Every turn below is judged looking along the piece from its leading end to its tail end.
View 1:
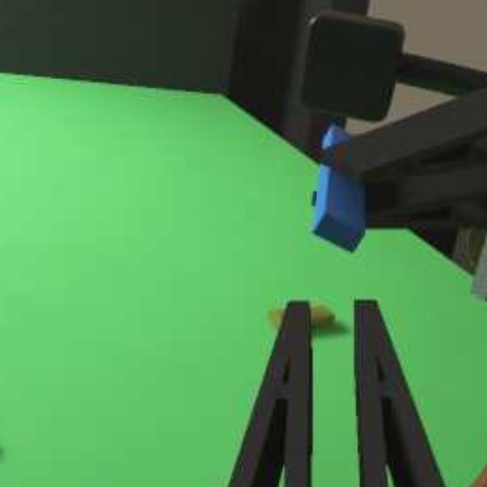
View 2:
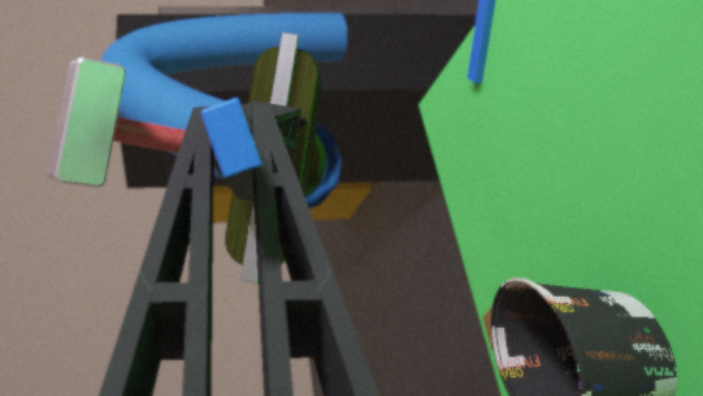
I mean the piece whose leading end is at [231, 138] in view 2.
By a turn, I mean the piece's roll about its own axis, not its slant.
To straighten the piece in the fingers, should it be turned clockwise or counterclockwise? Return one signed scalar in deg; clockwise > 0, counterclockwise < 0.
-18
